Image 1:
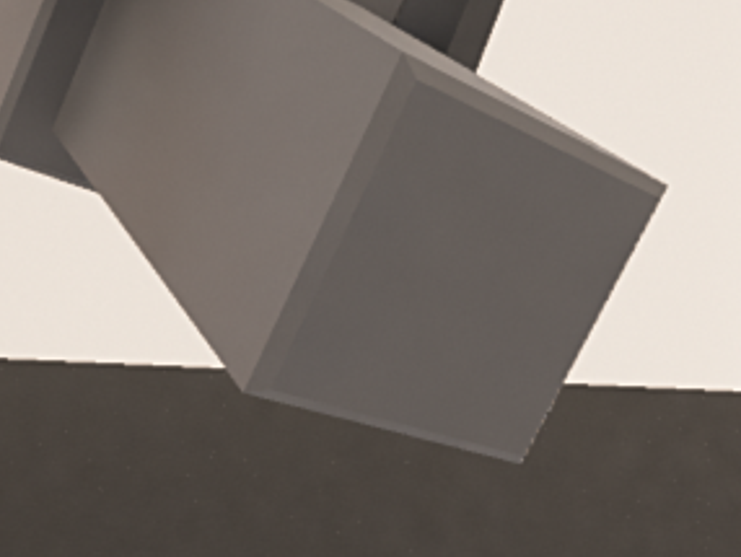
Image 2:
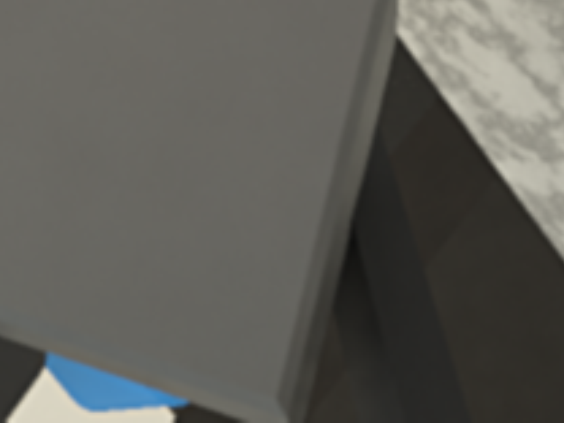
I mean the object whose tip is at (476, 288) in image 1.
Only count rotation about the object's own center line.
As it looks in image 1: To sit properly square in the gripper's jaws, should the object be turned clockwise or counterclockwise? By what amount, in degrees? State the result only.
clockwise, 20°
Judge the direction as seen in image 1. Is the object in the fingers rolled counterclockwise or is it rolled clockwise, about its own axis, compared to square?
counterclockwise
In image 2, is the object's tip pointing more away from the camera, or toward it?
away
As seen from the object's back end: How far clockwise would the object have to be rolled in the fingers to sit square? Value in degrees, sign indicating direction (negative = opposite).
-20
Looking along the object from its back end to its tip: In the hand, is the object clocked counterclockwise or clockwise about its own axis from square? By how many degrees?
clockwise, 20°
